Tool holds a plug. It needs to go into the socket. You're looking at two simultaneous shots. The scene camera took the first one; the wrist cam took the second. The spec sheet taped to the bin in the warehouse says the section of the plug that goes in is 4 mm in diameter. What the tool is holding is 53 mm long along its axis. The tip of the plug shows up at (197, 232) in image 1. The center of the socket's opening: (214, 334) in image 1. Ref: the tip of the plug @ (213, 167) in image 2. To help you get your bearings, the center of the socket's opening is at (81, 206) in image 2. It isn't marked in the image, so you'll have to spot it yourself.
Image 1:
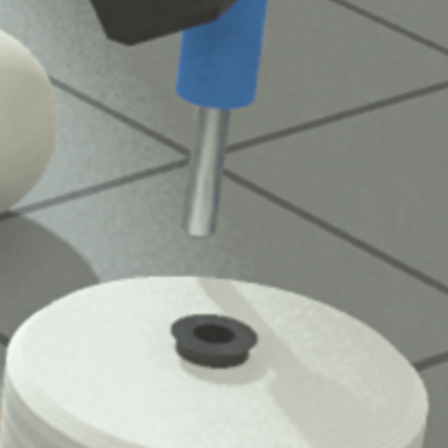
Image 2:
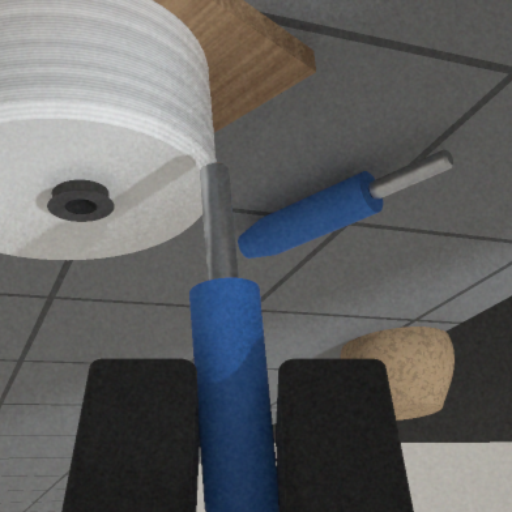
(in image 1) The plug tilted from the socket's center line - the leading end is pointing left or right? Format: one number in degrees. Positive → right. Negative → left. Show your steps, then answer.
Leading end at (197, 232)
20 mm back along its center line: (217, 77)
If it were straight, that would be at (217, 77)
The difference has a component of 0.0 px right
At about 8.81 px/mm, that's 0.0 / 8.81 = 0.0 mm
Its tail end leans asin(0.0 / 20) = 0° that way
Final answer: 0
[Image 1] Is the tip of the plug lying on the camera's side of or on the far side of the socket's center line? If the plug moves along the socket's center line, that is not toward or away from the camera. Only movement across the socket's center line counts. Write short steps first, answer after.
Image 1: leading end at (197, 232), socket at (214, 334)
Image 2: leading end at (213, 167), socket at (81, 206)
Let g be the gap along the axis, d the offset away from image 1's camera, and s the offset to the right in image 1
s ≈ -3.2 mm
In image 1 it looks 11.5 mm out along the axis: 0.89 g + 0.45 d = 11.5
In image 2 it looks 17.8 mm across the axis (right is positive): 0.86 d + 0.51 s = 17.8
Solving: g = 1.5 mm, d = 22.6 mm
Final answer: far side
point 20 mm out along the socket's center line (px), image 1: (234, 172)
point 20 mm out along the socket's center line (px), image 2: (85, 334)
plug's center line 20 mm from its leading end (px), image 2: (225, 305)
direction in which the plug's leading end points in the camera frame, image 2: [-0.08, -0.96, 0.26]
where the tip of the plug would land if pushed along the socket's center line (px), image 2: (213, 157)
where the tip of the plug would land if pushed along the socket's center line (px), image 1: (196, 243)
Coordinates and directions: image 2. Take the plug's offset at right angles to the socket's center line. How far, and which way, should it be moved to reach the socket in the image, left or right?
19.0 mm left
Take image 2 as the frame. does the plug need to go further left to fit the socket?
yes
